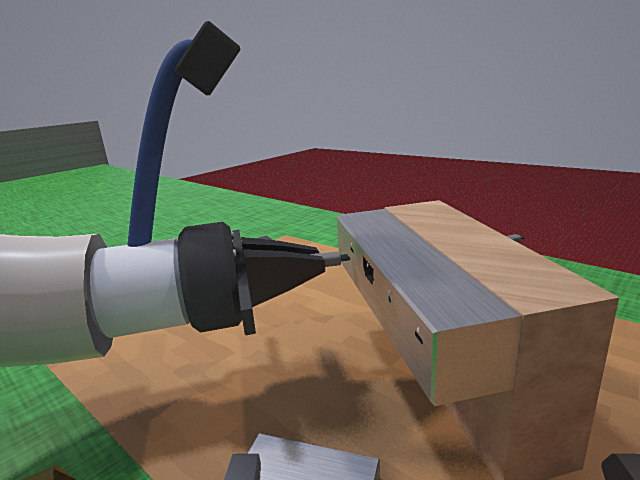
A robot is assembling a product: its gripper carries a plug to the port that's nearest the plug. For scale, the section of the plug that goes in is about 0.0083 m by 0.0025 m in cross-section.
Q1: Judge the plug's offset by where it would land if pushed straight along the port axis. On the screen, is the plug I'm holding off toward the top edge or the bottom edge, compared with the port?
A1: bottom

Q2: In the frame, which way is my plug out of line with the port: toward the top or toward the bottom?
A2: bottom
